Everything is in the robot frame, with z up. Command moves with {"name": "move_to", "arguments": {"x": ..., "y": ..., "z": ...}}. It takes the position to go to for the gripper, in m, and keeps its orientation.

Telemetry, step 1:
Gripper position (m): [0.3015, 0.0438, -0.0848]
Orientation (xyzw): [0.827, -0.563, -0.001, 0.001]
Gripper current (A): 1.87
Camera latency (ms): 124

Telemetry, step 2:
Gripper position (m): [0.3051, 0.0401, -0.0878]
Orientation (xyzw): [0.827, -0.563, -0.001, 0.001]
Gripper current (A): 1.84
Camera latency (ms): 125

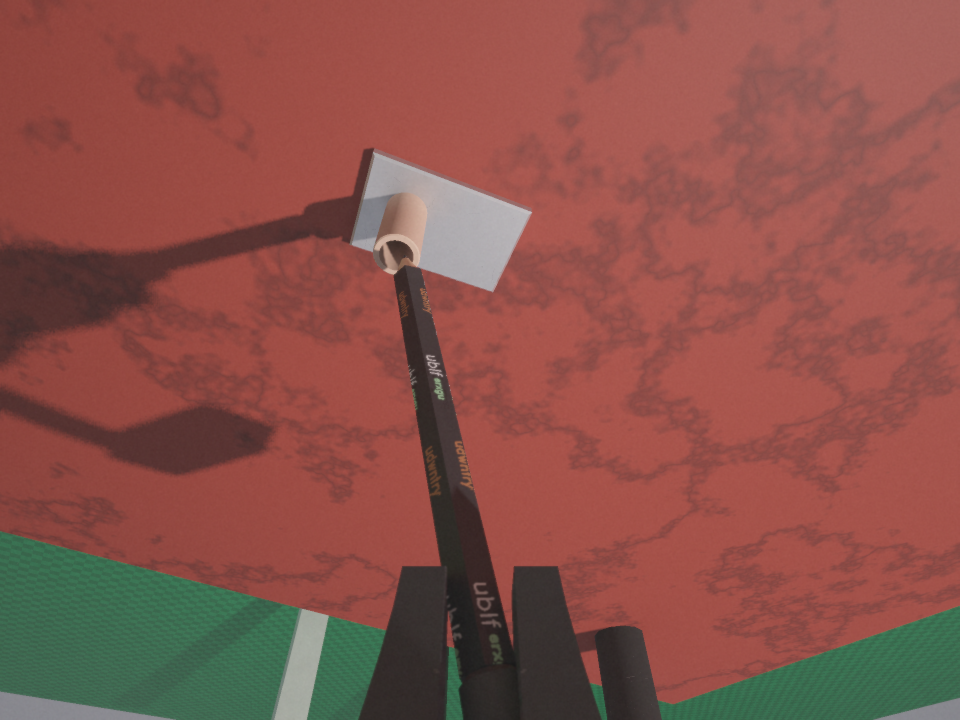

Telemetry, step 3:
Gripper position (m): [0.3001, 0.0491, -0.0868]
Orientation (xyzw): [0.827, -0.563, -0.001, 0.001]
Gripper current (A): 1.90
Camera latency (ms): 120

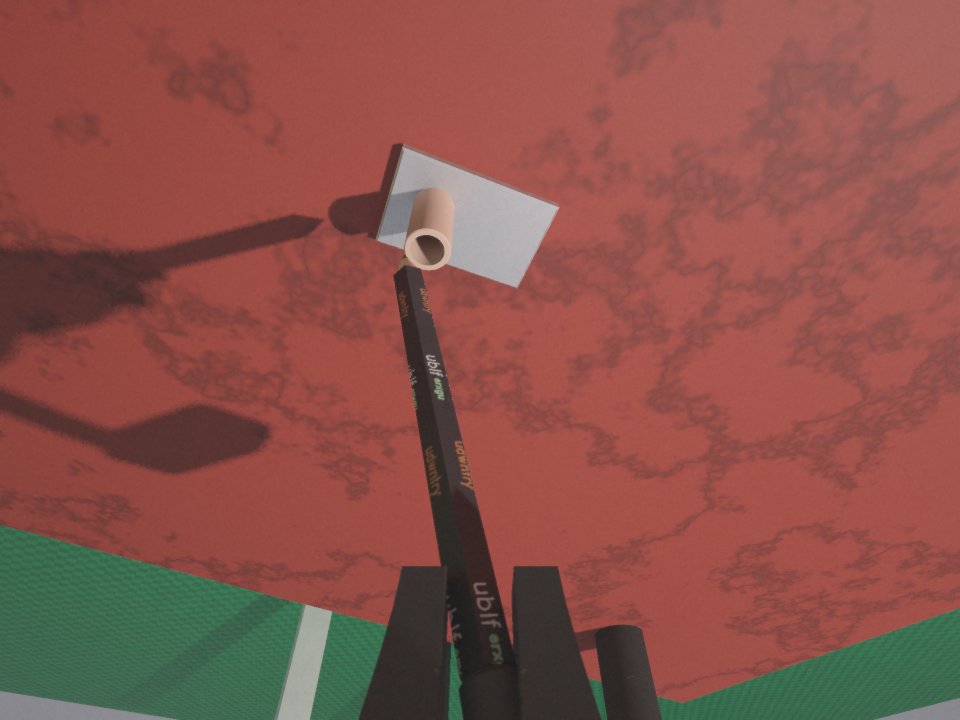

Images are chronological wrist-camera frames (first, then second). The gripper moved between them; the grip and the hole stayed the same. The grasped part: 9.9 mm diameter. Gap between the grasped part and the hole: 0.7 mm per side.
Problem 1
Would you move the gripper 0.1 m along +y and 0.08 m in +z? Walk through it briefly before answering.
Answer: Now at [0.3001, 0.0491, -0.0868]
Move by [0.0000, 0.1000, 0.0800]
x: 0.3001 + 0.0000 = 0.3001
y: 0.0491 + 0.1000 = 0.1491
z: -0.0868 + 0.0800 = -0.0068
=> {"name": "move_to", "arguments": {"x": 0.3001, "y": 0.1491, "z": -0.0068}}
